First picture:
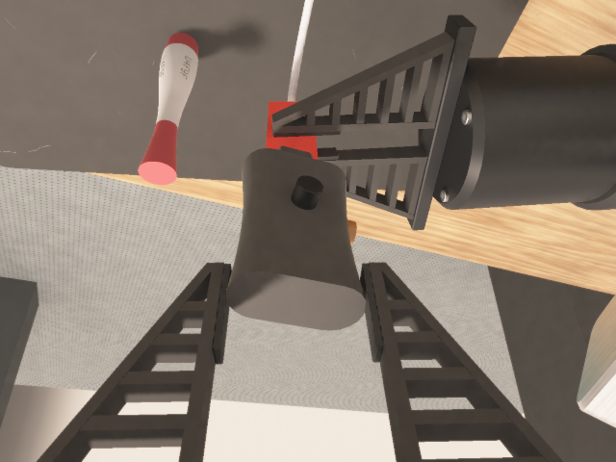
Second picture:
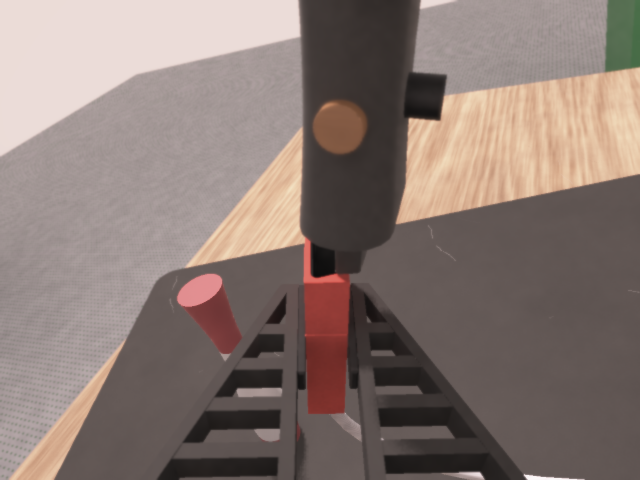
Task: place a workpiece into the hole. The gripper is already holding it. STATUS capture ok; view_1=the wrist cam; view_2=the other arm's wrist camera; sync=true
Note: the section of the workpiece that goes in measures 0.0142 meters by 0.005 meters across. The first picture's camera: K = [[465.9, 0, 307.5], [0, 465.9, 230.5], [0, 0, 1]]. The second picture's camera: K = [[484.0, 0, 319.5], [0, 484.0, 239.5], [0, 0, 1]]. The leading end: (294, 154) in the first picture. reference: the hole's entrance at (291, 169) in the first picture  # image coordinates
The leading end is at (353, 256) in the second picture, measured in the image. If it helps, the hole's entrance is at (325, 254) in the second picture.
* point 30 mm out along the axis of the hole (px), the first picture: (292, 224)
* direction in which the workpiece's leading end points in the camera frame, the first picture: [-0.03, -0.66, 0.75]
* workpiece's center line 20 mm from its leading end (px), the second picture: (357, 172)
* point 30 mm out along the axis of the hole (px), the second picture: (326, 120)
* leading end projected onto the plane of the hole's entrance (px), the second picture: (353, 257)
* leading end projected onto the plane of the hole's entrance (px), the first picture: (294, 154)
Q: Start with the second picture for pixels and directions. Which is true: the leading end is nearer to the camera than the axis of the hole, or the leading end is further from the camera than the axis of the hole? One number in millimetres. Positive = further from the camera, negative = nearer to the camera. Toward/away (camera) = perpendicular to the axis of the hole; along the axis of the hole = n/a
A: -0.6
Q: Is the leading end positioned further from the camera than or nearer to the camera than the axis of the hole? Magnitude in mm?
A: 0.6 mm nearer
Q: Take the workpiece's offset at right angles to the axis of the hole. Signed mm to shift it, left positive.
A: 6.0 mm
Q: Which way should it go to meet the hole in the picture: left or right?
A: Left
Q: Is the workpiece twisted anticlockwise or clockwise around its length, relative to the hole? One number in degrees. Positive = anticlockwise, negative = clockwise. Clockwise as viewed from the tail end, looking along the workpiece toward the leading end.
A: -16
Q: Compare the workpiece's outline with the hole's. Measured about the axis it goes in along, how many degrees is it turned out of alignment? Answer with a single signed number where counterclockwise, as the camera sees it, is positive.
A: -16 degrees
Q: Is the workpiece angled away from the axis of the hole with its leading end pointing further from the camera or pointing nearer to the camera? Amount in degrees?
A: 0°
